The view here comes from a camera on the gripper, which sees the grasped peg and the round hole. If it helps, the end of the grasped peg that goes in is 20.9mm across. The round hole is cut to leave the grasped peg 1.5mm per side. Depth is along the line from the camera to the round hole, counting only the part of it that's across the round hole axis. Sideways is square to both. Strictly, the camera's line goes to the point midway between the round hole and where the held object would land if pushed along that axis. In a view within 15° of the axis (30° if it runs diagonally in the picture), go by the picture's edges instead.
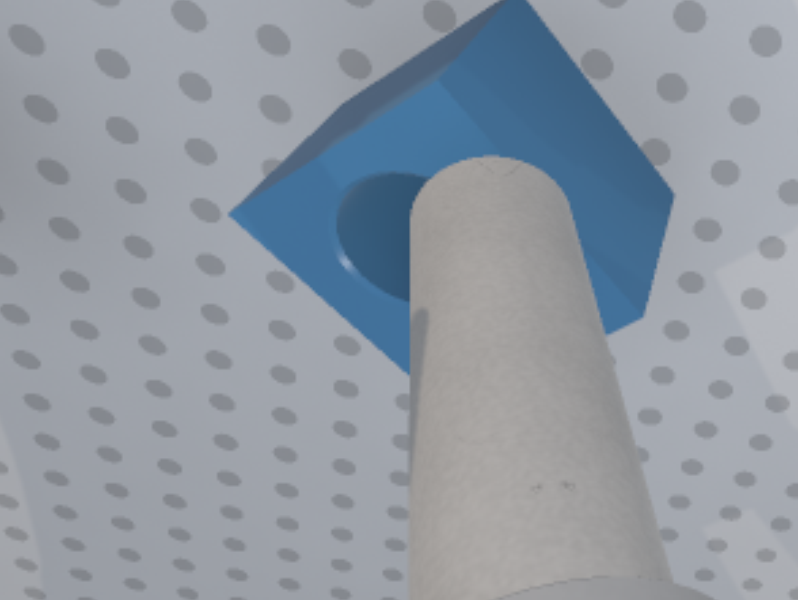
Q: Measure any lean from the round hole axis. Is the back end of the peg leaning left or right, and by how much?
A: Right, 16°
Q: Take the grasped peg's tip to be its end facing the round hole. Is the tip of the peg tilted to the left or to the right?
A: The tip is tilted to the left.
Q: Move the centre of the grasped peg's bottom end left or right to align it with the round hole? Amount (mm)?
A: 7.3 mm left
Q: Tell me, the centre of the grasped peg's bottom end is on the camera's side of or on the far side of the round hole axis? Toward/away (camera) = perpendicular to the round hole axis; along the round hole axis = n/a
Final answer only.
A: camera's side
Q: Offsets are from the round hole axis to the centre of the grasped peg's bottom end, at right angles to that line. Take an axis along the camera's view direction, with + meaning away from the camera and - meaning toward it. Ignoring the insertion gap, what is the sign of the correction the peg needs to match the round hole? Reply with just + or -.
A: +
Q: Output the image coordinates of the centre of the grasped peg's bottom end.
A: (493, 225)
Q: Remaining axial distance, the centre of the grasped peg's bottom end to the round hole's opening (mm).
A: 8.7 mm
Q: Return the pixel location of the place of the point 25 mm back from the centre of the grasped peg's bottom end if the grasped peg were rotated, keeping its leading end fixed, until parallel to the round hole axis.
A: (429, 341)
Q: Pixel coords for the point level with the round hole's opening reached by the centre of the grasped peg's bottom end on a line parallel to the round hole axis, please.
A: (511, 194)
